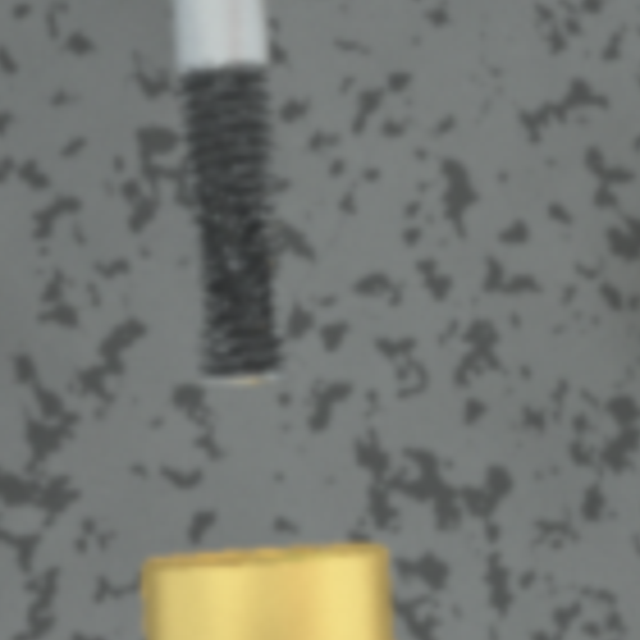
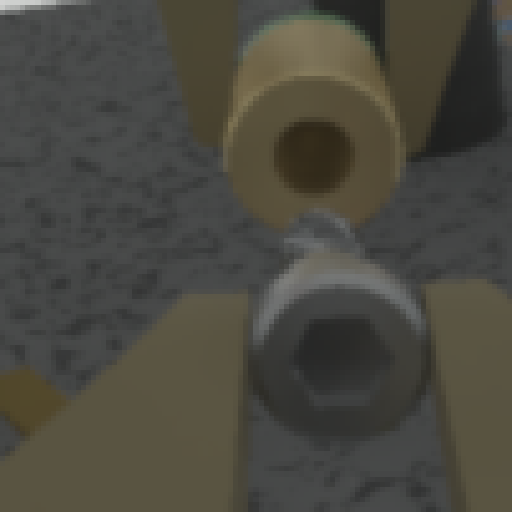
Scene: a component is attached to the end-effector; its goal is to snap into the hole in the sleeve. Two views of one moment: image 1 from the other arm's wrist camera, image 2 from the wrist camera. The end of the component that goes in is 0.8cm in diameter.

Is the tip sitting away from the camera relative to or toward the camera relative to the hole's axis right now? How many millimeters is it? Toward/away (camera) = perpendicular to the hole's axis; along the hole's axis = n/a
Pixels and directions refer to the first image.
Away, 5.6 mm

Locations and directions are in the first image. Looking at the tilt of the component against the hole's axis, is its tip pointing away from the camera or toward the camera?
Away

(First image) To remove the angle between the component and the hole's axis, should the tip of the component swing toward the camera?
Yes
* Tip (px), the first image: x=244, y=379
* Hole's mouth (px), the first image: x=263, y=553
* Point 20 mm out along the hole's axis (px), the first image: x=246, y=291
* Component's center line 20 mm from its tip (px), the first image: x=227, y=130
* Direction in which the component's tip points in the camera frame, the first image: [0.07, 1.00, -0.03]
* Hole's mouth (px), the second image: x=313, y=157
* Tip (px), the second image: x=320, y=248
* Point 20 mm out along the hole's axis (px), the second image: x=317, y=212
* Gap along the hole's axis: 13.7 mm
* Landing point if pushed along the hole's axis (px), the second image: x=317, y=207
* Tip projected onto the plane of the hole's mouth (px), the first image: x=256, y=551
